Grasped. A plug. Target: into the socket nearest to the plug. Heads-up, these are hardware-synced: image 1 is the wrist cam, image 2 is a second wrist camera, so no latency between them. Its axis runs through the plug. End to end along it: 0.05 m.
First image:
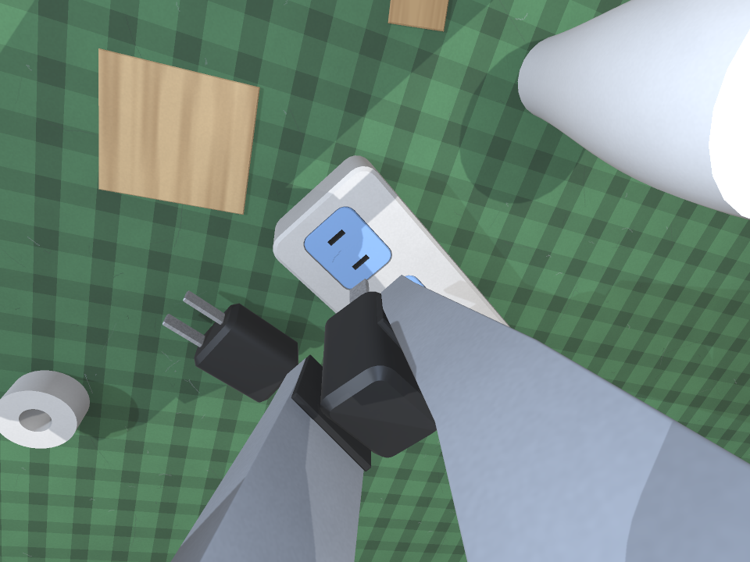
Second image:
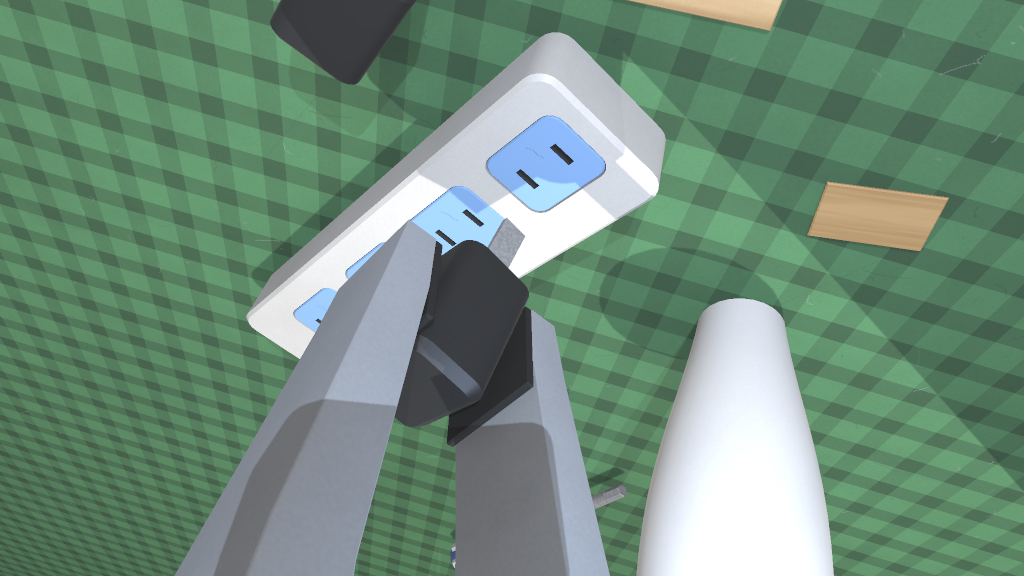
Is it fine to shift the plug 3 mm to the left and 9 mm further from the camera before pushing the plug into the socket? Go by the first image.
Not yet. That move goes the wrong way. Tilt the plug's tail end 6.8° to the right and 3.5° nearer to the camera, pivoting on its tip. Shift the plug 3 mm to the left and 9 mm nearer to the camera. Then slide it straight in.
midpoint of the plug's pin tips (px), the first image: [372, 298]
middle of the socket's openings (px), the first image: [348, 250]
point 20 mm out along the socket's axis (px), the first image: [355, 274]
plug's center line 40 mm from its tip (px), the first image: [380, 389]
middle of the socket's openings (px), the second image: [544, 167]
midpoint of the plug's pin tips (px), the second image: [497, 238]
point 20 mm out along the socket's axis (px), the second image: [527, 219]
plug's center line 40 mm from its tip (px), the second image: [430, 355]
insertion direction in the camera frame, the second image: [0.23, -0.71, 0.66]
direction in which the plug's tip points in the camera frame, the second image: [0.32, -0.63, 0.70]
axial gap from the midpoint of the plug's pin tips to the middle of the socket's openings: 22 mm
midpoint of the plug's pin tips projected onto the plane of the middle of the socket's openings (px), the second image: [517, 180]
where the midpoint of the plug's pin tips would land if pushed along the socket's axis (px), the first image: [362, 269]

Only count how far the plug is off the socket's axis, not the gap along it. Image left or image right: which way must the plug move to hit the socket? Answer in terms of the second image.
Image right

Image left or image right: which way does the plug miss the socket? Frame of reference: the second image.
Image left

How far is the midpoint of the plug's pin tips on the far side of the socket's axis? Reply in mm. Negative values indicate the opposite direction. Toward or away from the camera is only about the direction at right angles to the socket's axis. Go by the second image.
7
